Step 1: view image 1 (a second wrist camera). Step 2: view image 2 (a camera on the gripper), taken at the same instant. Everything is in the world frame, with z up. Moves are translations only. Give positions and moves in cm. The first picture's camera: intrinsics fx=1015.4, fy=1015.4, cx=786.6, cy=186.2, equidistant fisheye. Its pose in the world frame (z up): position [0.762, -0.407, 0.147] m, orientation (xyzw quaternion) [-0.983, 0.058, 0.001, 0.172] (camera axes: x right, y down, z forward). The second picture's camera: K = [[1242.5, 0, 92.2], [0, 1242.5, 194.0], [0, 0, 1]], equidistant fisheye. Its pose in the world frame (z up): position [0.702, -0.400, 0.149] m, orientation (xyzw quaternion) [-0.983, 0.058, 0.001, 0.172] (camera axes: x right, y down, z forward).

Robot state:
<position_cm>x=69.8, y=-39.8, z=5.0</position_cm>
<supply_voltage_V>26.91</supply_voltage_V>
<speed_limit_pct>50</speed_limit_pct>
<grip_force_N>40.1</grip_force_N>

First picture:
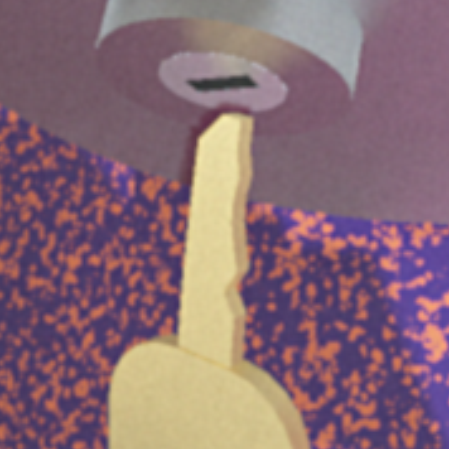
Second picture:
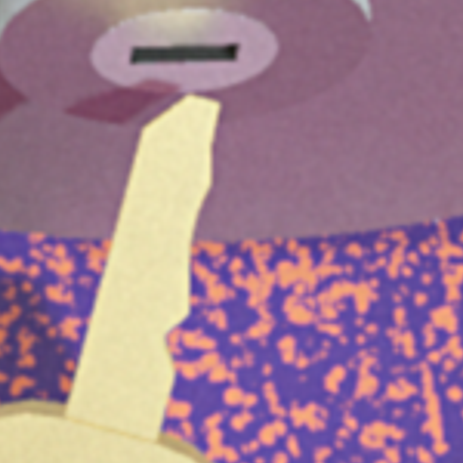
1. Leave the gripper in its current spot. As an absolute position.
x=69.8, y=-39.8, z=5.0
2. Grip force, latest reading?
40.1 N
